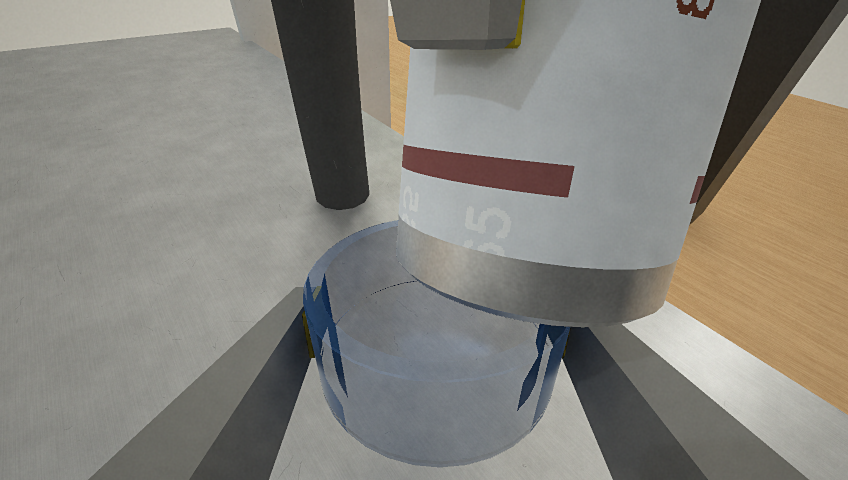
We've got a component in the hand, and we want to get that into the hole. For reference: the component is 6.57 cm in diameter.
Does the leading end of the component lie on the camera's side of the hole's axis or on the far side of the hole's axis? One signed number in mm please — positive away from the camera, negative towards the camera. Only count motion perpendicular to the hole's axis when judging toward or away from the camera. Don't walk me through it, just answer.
-5.3

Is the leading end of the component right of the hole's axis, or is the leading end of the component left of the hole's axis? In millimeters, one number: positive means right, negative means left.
22.4

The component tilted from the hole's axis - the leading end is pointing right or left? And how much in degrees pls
Left, 3 deg

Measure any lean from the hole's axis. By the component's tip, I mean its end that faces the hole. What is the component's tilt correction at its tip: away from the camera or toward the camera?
The tip needs 14° away from the camera.
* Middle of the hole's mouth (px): [437, 272]
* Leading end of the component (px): [518, 266]
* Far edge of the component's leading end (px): [510, 237]
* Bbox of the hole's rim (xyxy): [322, 222, 555, 360]
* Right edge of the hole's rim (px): [554, 284]
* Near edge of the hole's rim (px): [416, 360]
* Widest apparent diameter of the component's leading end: 252 px
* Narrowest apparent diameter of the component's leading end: 80 px
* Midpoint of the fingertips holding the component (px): [570, 41]
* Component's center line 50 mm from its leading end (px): [556, 59]
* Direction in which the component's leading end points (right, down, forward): [-0.09, 0.95, 0.29]
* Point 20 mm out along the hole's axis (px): [438, 212]
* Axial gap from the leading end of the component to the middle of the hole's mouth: 8.2 mm
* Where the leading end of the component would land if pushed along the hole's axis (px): [514, 291]
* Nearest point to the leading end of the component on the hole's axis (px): [438, 249]
